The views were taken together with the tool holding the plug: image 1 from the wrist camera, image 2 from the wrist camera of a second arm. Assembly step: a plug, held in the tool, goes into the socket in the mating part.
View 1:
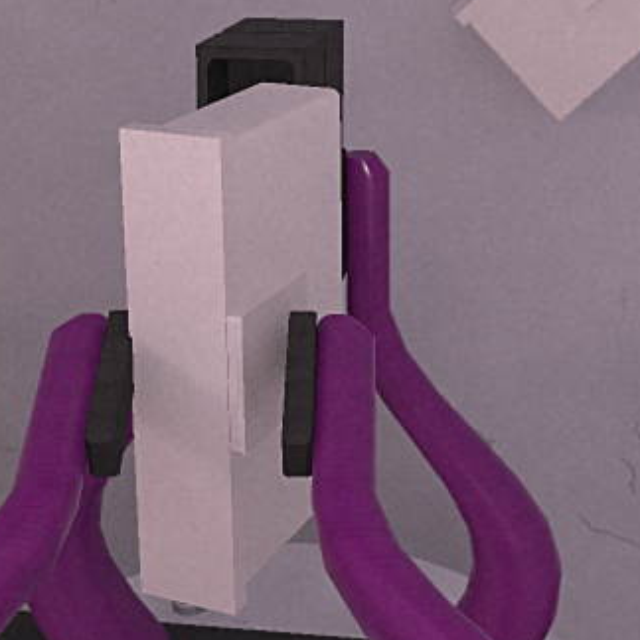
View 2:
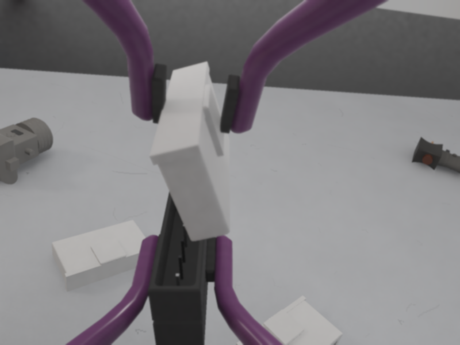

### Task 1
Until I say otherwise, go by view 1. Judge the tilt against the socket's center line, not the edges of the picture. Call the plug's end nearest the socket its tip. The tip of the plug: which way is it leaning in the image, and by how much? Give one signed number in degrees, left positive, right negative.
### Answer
-15°

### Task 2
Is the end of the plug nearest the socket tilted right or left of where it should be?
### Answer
right

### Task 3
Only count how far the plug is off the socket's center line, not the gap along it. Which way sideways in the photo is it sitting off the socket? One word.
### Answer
right

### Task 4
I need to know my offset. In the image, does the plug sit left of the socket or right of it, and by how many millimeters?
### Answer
Right of it, 8.1 mm

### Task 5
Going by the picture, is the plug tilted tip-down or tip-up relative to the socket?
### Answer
tip-up
